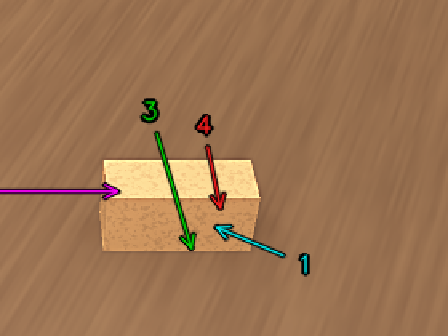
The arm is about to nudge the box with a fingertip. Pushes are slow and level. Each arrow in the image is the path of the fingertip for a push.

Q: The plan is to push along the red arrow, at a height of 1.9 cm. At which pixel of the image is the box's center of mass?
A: (177, 205)

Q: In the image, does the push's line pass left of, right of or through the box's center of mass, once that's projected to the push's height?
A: Right of it

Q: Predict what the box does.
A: It slides, and turns clockwise by about 40° (seen from above).
